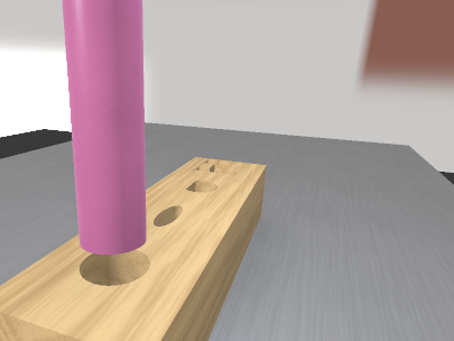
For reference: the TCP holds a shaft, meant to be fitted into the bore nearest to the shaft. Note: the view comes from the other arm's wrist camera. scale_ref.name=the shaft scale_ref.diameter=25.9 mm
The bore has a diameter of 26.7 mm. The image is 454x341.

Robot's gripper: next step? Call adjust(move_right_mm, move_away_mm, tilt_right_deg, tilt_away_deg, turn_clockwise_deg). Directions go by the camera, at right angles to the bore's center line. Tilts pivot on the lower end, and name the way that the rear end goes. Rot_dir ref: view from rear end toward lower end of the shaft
adjust(0.2, -6.8, 0, -4, 0)
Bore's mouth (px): (115, 264)
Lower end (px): (113, 240)
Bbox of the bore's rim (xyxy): [79, 247, 150, 285]
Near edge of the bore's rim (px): (116, 285)
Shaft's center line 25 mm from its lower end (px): (111, 178)
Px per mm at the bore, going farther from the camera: 1.4
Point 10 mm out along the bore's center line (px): (114, 241)
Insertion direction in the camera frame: [-0.02, 0.95, 0.33]
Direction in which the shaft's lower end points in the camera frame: [-0.01, 0.97, 0.26]
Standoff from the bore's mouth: 7.1 mm
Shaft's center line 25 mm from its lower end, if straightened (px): (110, 180)
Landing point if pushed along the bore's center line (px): (114, 255)
